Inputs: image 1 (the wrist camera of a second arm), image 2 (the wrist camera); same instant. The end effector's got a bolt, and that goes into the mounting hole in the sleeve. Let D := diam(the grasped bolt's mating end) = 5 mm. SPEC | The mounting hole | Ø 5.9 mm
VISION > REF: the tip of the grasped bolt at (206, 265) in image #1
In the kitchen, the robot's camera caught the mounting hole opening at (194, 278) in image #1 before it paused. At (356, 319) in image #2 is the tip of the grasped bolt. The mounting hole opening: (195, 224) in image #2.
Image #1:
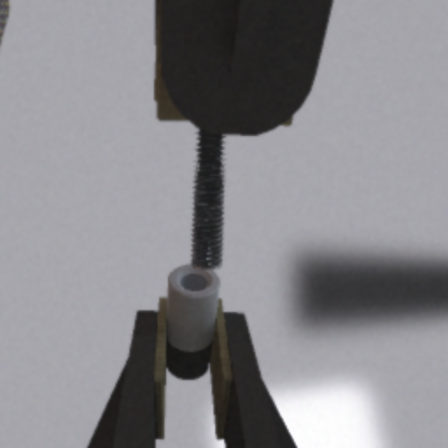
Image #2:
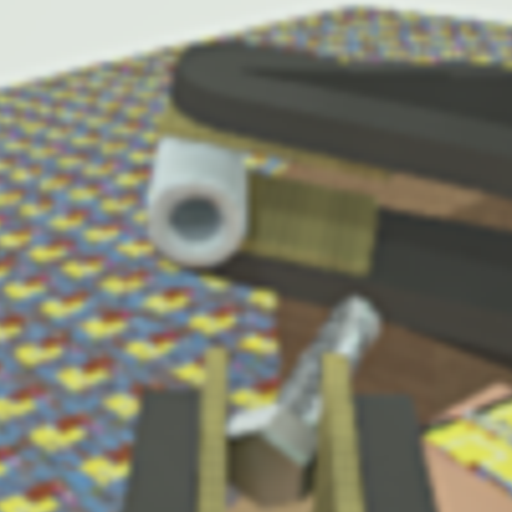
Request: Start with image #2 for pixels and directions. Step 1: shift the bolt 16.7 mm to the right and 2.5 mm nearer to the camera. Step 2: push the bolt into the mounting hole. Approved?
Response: No. That move goes the wrong way. Swing the bolt's tail end 21° to the right and 2° further from the camera, pivoting on its tip. Shift the bolt 16.7 mm to the left and 2.5 mm nearer to the camera. Then slide it straight in.
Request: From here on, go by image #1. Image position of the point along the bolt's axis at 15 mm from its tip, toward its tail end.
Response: (209, 167)
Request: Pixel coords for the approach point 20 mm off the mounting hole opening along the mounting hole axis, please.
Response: (201, 193)
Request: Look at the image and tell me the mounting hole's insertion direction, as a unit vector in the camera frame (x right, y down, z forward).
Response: [-0.09, 0.79, 0.61]
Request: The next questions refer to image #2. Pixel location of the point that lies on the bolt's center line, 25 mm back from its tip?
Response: (268, 462)
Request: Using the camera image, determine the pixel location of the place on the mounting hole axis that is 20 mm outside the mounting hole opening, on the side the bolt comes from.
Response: (186, 321)
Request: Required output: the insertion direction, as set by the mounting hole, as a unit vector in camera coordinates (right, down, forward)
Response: [-0.07, -0.49, 0.87]
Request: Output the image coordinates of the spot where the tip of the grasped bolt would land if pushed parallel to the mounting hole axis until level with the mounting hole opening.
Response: (346, 241)
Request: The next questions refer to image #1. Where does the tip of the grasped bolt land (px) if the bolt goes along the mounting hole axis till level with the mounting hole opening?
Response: (198, 338)
